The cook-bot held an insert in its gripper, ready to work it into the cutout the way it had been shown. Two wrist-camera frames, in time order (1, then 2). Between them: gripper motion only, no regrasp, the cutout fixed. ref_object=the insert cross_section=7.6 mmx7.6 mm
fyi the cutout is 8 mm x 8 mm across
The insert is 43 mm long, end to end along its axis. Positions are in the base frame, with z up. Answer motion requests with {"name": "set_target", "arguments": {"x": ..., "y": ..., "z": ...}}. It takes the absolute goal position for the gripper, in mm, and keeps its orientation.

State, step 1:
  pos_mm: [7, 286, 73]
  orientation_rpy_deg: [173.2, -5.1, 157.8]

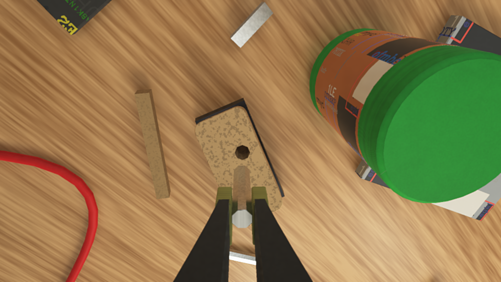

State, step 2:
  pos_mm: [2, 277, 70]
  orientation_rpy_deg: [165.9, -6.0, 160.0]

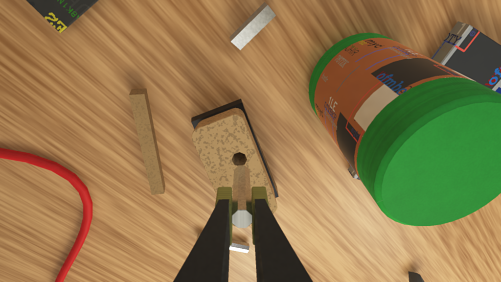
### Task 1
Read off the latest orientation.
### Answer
[165.9, -6.0, 160.0]
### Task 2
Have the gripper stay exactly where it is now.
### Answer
{"name": "set_target", "arguments": {"x": 2, "y": 277, "z": 70}}
